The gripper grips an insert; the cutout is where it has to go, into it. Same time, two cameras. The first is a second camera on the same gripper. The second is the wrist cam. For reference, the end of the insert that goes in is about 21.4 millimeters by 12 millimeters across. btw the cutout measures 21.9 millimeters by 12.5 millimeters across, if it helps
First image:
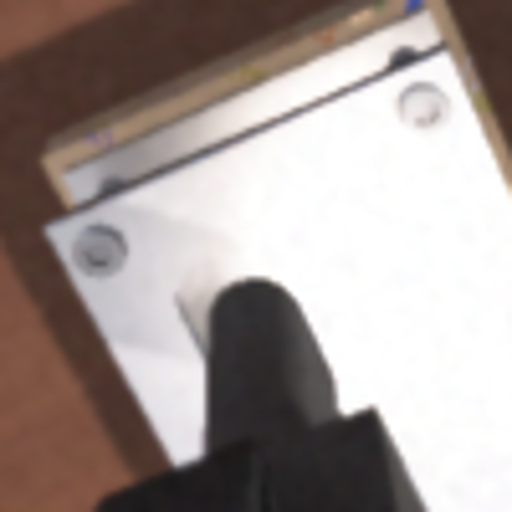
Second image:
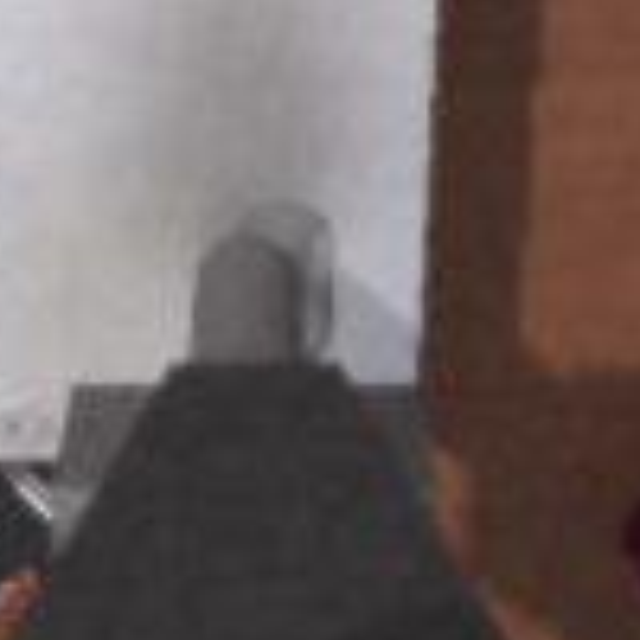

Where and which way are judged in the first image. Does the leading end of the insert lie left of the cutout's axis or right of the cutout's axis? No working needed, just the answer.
right

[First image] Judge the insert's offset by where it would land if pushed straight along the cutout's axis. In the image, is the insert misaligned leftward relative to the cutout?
No

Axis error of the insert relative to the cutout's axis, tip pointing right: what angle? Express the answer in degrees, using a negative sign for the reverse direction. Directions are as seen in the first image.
-1
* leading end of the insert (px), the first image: (272, 353)
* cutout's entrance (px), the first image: (241, 330)
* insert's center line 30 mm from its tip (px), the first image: (280, 483)
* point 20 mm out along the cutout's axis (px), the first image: (240, 404)
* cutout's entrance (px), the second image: (283, 287)
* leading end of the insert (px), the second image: (247, 322)
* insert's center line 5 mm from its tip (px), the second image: (247, 340)
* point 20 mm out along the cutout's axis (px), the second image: (287, 356)
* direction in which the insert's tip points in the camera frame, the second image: [0.00, -0.51, 0.86]
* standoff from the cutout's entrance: 10.4 mm
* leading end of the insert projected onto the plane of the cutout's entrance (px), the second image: (247, 288)
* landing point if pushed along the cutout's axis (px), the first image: (271, 317)

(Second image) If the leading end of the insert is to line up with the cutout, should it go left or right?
right

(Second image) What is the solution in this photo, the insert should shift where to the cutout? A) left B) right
B
